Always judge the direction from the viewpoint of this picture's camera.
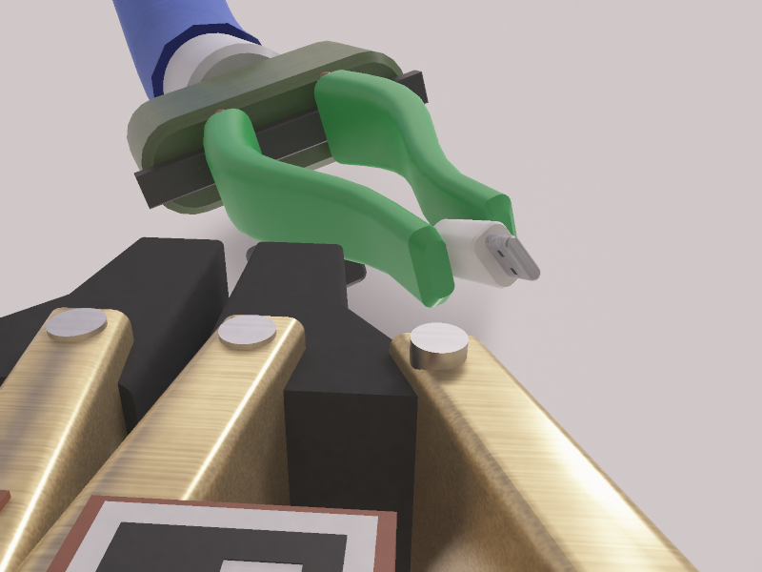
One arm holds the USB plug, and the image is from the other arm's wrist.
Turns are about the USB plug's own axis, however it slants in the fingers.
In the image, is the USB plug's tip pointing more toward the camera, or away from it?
Toward
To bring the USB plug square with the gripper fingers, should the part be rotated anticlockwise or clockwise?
Clockwise
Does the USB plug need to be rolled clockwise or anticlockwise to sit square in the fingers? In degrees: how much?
Clockwise, 18°
